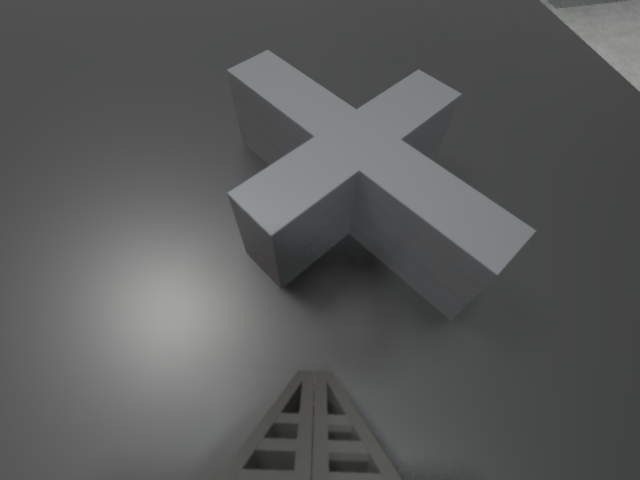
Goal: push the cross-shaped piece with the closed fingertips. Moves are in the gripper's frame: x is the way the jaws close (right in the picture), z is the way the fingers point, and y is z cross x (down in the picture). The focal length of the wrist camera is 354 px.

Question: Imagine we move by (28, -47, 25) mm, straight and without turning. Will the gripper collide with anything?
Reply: Yes

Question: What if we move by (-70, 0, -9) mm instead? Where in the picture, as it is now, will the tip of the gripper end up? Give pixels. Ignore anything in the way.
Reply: (29, 396)

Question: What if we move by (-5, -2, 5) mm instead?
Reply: (295, 366)

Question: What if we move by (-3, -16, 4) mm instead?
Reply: (304, 321)
